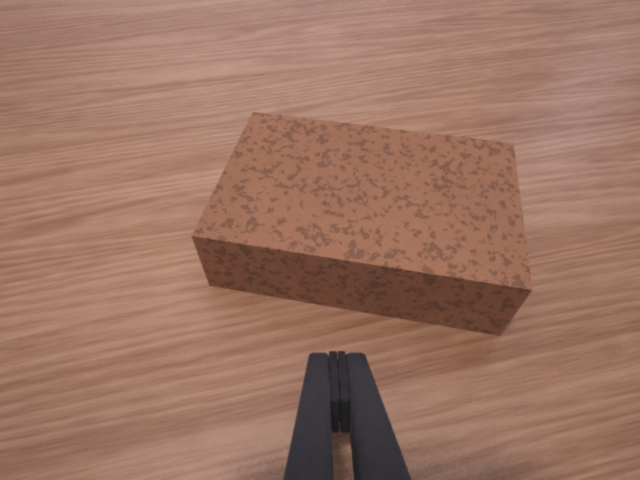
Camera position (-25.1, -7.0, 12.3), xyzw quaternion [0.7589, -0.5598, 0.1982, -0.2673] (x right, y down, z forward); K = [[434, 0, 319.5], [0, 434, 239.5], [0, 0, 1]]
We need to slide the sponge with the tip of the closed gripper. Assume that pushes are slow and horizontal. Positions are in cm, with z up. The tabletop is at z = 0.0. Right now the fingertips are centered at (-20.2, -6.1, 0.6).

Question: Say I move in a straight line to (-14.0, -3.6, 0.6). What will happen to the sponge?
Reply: It slides, and turns clockwise by about 30° (seen from above).

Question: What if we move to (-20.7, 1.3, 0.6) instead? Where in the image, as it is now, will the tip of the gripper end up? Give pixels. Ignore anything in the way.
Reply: (101, 309)
